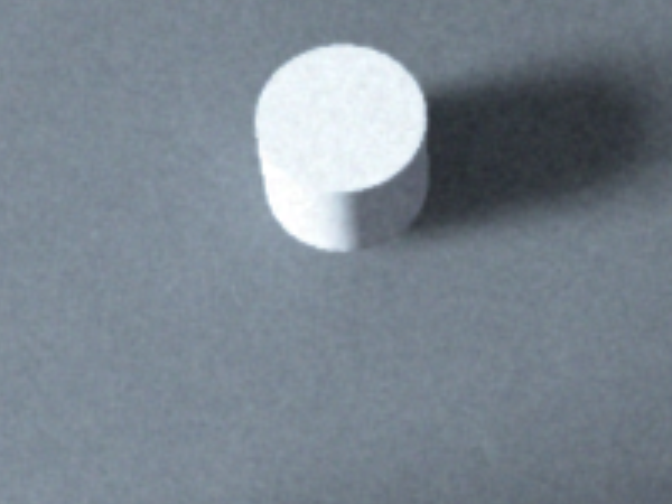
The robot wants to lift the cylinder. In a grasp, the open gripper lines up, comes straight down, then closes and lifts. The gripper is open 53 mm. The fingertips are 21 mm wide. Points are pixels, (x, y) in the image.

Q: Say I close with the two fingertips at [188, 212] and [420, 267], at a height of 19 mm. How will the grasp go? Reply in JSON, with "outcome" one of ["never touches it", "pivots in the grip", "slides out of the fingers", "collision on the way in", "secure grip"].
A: {"outcome": "slides out of the fingers"}
